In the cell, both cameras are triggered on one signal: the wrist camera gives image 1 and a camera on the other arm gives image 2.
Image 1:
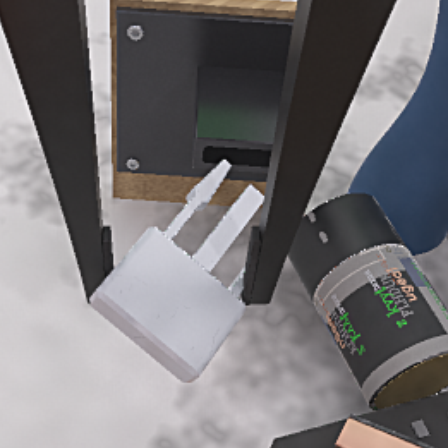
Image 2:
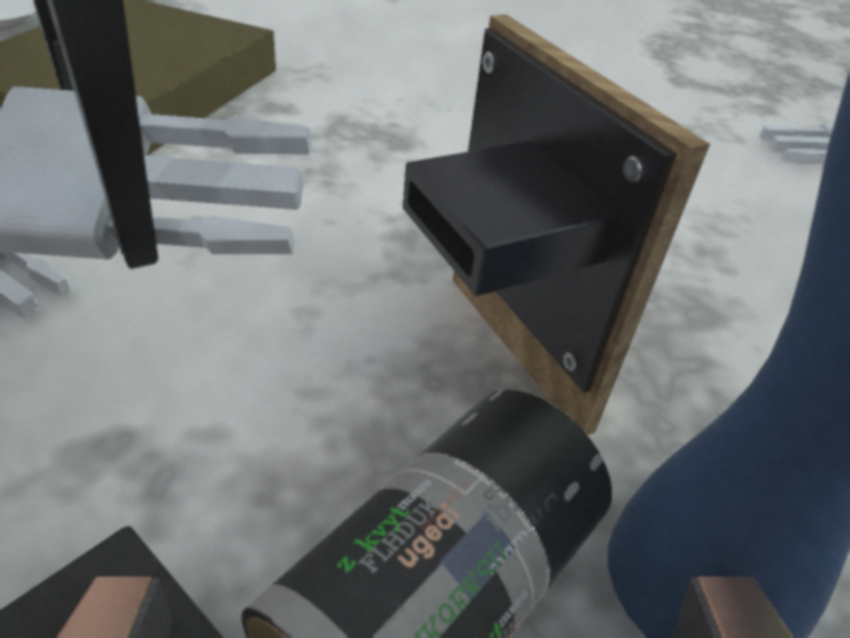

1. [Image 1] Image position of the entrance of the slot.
[249, 157]
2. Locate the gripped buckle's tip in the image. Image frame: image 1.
[254, 194]
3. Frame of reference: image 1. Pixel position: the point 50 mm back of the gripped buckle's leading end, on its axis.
[143, 339]
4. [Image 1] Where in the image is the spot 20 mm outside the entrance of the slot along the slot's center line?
[250, 211]
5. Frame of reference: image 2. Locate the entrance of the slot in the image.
[438, 226]
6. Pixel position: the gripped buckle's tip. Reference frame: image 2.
[300, 189]
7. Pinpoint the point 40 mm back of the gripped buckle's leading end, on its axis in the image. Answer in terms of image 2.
[56, 170]
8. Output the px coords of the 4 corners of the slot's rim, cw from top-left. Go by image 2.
[409, 178], [475, 252], [470, 279], [407, 204]
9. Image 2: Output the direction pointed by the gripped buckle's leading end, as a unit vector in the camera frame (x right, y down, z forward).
[1.00, 0.07, 0.01]
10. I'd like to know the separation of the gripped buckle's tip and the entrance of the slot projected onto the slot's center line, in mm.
26.5 mm
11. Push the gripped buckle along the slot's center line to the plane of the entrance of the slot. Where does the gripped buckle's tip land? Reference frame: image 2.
[442, 163]
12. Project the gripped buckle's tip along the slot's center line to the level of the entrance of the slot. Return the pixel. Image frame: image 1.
[253, 120]
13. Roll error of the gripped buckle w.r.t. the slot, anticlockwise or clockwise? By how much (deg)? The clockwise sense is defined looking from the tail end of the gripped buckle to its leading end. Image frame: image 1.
clockwise, 23 deg
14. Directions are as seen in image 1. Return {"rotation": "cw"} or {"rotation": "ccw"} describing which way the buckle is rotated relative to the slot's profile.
{"rotation": "cw"}
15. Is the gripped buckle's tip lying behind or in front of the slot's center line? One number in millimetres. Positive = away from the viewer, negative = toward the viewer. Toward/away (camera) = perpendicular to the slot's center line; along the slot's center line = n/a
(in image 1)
-12.8
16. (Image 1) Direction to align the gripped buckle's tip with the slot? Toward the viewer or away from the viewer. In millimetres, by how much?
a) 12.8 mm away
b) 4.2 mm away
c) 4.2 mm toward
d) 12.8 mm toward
a
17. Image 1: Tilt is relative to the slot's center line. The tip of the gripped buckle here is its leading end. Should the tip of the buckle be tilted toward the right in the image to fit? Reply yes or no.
no
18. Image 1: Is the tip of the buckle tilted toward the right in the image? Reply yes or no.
yes
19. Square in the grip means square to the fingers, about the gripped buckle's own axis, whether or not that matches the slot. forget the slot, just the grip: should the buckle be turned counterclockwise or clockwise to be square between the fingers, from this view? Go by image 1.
counterclockwise
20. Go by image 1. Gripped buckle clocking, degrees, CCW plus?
-25°
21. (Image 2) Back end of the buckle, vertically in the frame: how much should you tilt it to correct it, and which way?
15°, down
